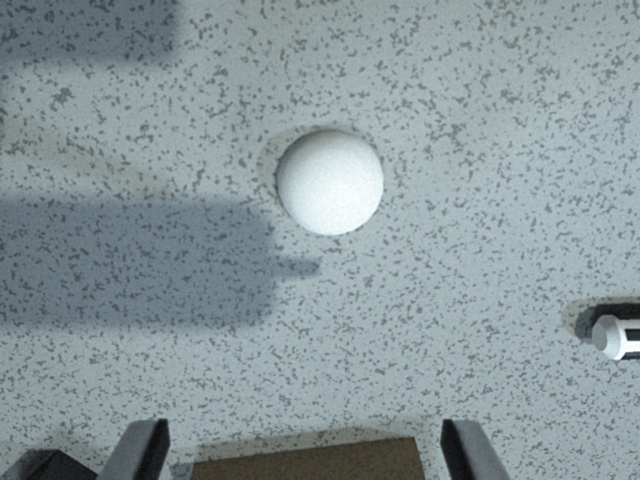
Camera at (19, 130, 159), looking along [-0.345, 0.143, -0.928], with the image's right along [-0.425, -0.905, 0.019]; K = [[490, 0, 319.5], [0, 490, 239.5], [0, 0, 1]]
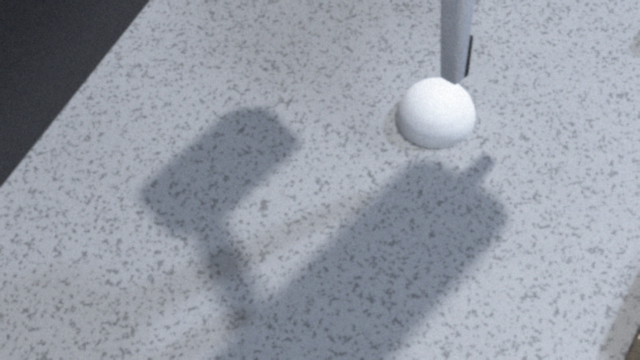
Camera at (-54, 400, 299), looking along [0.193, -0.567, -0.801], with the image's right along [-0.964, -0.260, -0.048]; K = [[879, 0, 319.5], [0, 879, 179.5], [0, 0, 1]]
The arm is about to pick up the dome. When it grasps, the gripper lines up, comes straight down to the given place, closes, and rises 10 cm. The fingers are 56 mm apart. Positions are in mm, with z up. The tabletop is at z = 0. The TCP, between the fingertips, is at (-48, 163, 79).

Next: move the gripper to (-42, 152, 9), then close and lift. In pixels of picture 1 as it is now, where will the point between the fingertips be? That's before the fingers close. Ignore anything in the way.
(329, 251)

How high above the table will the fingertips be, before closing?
9 mm

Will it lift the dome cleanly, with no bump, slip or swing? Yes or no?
No
